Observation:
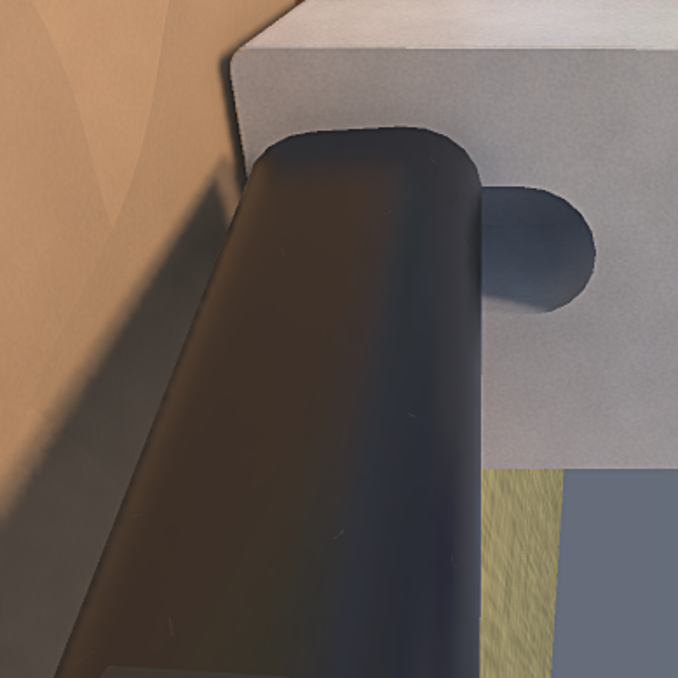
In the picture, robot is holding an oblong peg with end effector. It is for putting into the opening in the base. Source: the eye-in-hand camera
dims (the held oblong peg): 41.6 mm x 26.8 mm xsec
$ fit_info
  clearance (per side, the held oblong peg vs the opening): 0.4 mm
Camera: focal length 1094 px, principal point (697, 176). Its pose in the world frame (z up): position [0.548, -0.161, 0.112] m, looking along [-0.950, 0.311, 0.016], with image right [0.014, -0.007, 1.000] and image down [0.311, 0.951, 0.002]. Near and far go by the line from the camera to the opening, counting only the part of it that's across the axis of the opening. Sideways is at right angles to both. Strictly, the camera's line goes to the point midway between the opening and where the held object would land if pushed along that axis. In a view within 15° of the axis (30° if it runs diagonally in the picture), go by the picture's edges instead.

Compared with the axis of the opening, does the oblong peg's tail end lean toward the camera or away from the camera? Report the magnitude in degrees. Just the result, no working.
1.3° away
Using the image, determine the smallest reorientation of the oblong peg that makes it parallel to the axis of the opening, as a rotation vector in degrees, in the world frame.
[-1, 9, -6]
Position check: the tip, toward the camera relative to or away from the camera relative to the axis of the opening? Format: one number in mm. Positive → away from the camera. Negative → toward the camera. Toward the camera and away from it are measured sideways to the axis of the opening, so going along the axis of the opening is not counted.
-2.9
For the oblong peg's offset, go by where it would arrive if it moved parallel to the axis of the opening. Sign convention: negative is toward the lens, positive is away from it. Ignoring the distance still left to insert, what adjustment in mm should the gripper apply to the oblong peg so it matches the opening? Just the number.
2.9
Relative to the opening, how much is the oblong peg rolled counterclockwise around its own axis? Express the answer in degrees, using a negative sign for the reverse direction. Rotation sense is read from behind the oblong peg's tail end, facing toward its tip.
0.0
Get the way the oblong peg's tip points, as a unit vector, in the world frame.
[-0.97, -0.18, -0.16]
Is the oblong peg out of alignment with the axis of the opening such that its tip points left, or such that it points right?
Left
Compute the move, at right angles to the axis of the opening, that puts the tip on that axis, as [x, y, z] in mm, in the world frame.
[-1.1, 14.2, 20.1]
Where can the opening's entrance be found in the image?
(485, 252)
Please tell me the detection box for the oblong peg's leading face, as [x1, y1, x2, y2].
[247, 126, 481, 258]
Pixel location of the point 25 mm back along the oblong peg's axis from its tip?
(352, 269)
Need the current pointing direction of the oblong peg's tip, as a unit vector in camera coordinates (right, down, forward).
[-0.17, -0.48, 0.86]
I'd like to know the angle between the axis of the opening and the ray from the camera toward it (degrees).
28.1
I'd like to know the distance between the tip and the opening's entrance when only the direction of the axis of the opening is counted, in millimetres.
4.9
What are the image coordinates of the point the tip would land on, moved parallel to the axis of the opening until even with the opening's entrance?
(373, 184)
